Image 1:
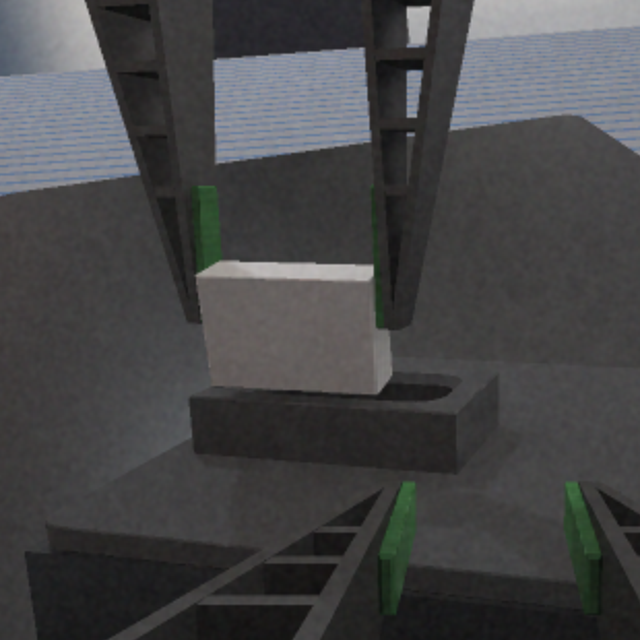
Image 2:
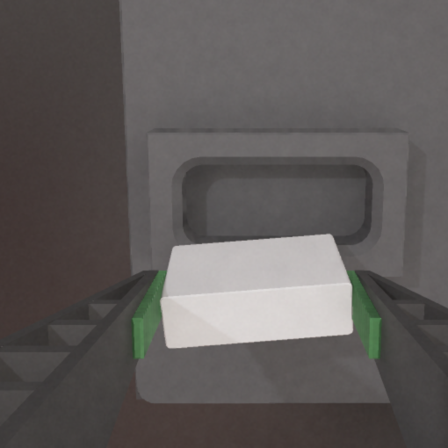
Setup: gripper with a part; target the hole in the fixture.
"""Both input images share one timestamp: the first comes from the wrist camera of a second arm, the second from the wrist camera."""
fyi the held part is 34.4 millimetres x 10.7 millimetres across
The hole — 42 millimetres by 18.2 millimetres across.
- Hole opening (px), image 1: [350, 383]
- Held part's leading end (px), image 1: [302, 380]
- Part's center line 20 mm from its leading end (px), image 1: [292, 284]
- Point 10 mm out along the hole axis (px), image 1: [347, 336]
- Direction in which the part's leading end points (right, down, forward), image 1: [0.02, 0.93, 0.37]
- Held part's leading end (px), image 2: [254, 262]
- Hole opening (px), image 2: [277, 207]
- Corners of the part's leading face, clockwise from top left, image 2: [172, 245], [332, 233], [334, 278], [177, 290]
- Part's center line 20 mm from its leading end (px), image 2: [257, 309]
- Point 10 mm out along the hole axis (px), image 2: [279, 218]
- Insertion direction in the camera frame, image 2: [-0.01, -0.19, 0.98]
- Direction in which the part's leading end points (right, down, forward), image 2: [-0.03, -0.33, 0.94]
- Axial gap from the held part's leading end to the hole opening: 3.2 mm
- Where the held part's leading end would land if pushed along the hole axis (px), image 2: [254, 257]
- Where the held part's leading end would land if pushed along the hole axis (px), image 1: [303, 396]

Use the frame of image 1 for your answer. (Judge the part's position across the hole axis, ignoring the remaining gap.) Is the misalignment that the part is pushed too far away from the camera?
No

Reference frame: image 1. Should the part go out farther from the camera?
Yes

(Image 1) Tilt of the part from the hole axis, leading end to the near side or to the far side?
Far side

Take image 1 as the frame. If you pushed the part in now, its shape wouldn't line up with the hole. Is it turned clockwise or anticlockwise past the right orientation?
It's turned anticlockwise past it.

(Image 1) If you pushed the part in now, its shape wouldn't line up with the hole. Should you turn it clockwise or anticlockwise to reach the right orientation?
Turn it clockwise.

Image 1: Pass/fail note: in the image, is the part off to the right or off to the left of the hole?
Off to the left

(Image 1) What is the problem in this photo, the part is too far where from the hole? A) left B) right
A

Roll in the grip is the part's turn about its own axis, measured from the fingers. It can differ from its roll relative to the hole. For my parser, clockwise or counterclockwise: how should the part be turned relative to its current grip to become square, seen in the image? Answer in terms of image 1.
clockwise

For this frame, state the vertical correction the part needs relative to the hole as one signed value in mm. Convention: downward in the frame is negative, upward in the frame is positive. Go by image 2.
+11.4 mm

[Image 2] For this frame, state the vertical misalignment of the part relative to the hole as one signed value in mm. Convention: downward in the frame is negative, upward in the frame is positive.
-11.4 mm
